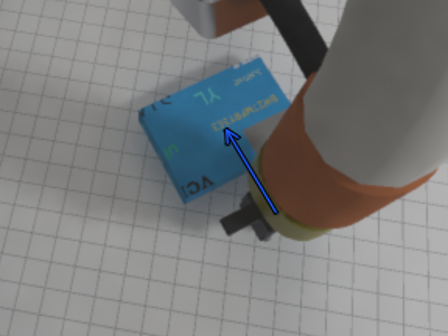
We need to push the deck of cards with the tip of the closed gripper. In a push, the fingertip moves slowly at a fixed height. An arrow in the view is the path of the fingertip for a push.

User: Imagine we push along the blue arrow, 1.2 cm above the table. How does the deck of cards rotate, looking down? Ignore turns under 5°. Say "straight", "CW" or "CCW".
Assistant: straight
